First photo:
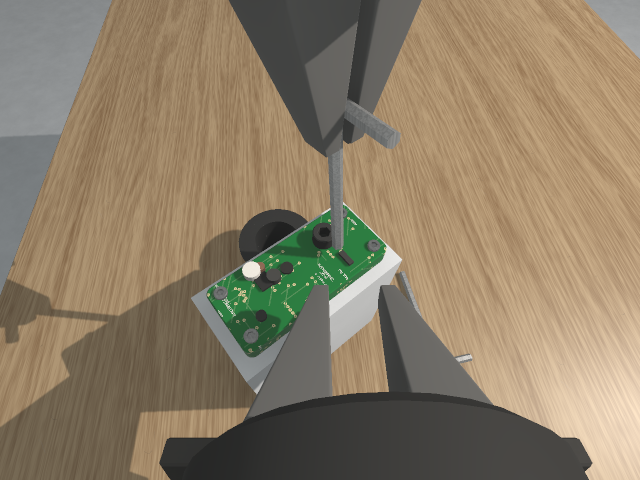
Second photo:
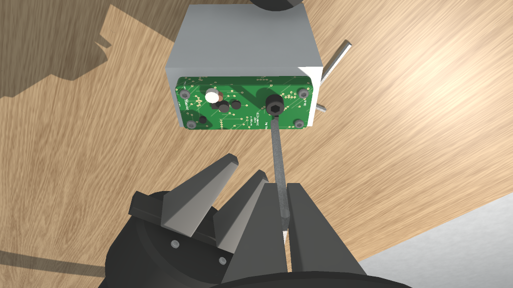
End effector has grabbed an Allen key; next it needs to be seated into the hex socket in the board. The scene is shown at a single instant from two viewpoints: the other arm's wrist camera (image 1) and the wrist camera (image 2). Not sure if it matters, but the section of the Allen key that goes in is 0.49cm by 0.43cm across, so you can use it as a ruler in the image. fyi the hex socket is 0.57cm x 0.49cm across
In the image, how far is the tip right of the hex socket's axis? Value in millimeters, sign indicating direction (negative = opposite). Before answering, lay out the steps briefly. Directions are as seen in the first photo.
Tip at (337, 246), hex socket at (324, 231)
Gap along the axis ≈ 0.5 mm
Pushed straight in, it lands at (337, 246)
Its miss has a component of 15.3 px right
Scale that way ≈ 2.25 px/mm
Offset = 15.3 / 2.25 = 6.8 mm
Final answer: +6.8

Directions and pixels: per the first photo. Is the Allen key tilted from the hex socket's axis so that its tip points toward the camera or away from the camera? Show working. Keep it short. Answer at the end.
If it were straight, the Allen key would be seen about 30° from end-on
It's seen about 36° from end-on
Its tail end leans 36 - 30 = 6° away from the camera, so its tip points toward the camera
Final answer: Toward

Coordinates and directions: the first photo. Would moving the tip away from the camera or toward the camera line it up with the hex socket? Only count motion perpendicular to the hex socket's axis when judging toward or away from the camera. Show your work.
The first photo: tip at (337, 246), hex socket at (324, 231)
The second photo: tip at (274, 122), hex socket at (275, 109)
Let g be the gap along the axis, d the offset away from the first photo's camera, and s the offset to the right in the first photo
s ≈ 6.8 mm
In the first photo it looks -5.7 mm out along the axis: 0.53 g + 0.84 d - 0.03 s = -5.7
In the second photo it looks 7.7 mm out along the axis: 0.63 g - 0.47 d + 0.61 s = 7.7
Solving: g = 0.5 mm, d = -6.9 mm
Final answer: Away

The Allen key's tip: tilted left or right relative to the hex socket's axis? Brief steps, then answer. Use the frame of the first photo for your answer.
Tip at (337, 246)
30 mm back along its center line: (336, 198)
If it were straight, that would be at (344, 205)
The difference has a component of 8.6 px left
At about 2.71 px/mm, that's 8.6 / 2.71 = 3.2 mm
Its tail end leans asin(3.2 / 30) = 6° that way, so its tip points right
Final answer: Right

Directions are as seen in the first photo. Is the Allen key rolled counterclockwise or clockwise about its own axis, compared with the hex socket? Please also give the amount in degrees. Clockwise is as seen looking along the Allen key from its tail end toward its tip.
3° clockwise
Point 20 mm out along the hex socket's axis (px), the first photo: (326, 205)
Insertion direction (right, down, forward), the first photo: [-0.04, 0.51, 0.86]
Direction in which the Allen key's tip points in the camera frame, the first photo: [0.06, 0.61, 0.79]
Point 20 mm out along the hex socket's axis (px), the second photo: (277, 133)
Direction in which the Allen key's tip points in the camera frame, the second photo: [0.00, -0.61, 0.79]
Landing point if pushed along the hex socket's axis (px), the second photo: (274, 121)
